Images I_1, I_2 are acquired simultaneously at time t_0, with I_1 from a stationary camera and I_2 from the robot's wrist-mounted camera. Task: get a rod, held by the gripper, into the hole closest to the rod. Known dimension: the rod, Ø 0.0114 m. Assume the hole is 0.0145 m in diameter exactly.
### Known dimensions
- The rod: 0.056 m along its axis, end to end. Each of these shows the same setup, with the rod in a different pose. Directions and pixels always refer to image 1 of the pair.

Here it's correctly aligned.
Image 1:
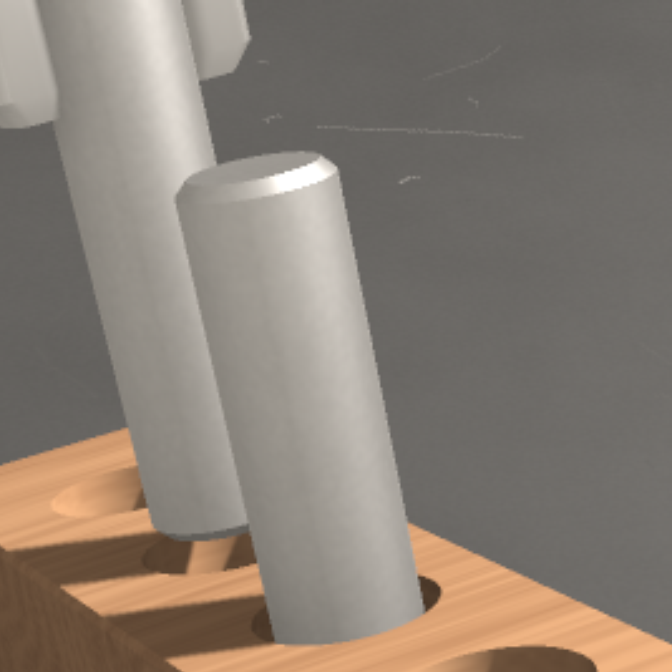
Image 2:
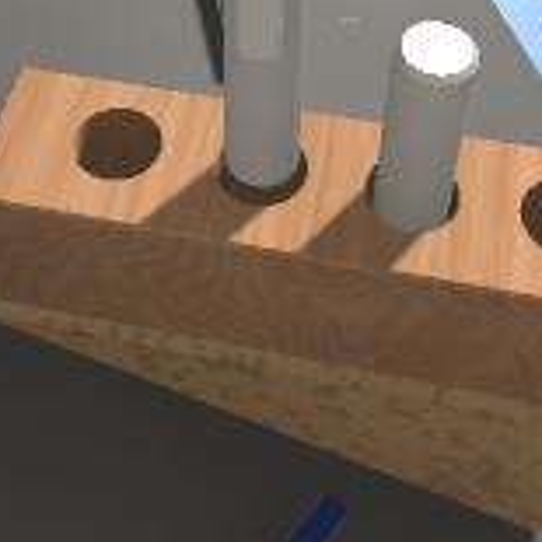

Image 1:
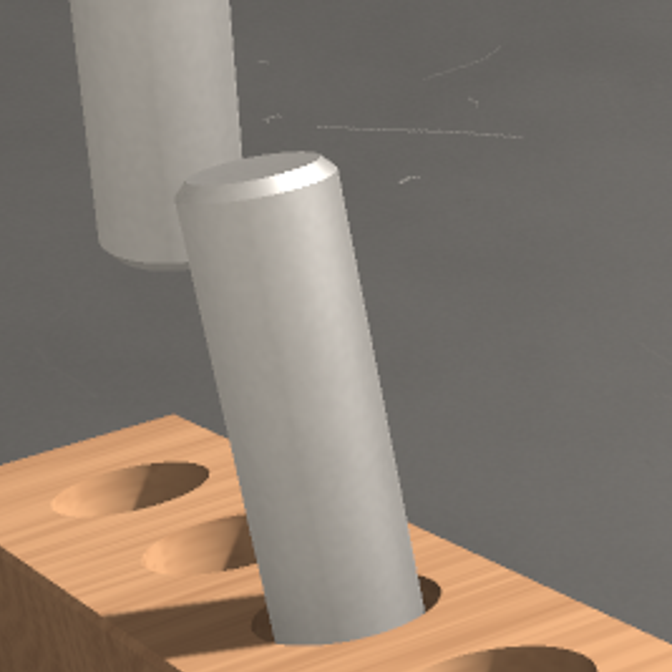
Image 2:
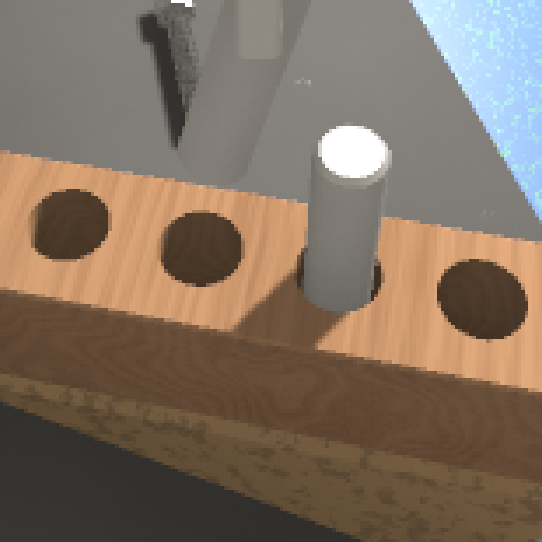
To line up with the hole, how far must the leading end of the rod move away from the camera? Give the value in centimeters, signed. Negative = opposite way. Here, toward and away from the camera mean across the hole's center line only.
0.21
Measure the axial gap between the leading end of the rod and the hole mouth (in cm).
2.45
